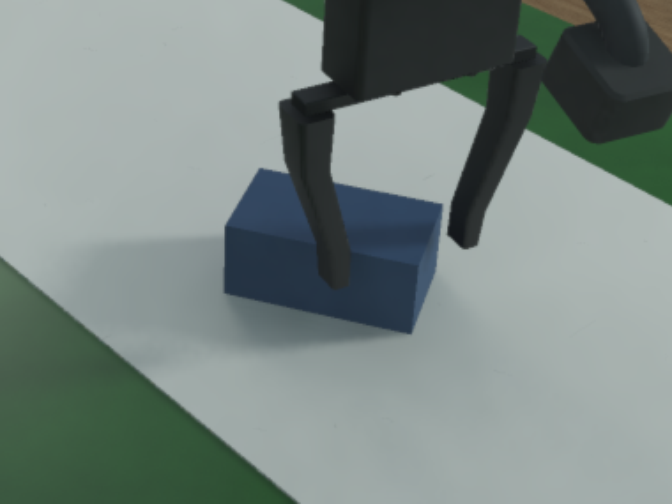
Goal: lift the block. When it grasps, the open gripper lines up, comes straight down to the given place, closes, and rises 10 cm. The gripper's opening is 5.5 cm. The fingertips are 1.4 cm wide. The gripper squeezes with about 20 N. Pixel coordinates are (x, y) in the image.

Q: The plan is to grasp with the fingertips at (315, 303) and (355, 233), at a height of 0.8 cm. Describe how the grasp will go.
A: It's held firmly, and lifts cleanly.
